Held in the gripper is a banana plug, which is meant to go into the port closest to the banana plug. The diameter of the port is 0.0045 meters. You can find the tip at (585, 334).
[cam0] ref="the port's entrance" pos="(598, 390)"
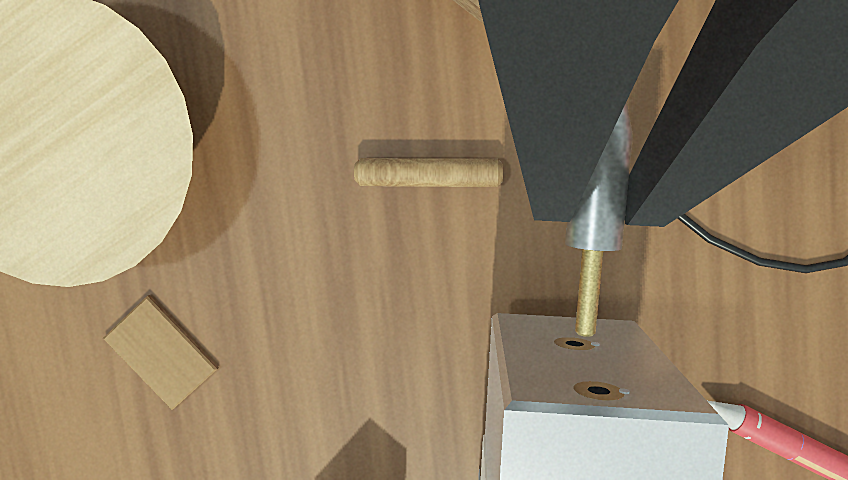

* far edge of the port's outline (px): (599, 386)
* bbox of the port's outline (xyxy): [587, 386, 610, 394]
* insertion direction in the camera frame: [-0.04, 0.99, 0.16]
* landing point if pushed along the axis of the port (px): (580, 388)
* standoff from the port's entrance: 0.0112 m
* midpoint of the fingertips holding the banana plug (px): (596, 205)
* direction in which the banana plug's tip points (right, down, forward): [-0.05, 0.99, 0.15]
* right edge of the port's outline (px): (610, 392)
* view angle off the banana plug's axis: 74°
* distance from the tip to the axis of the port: 0.0036 m
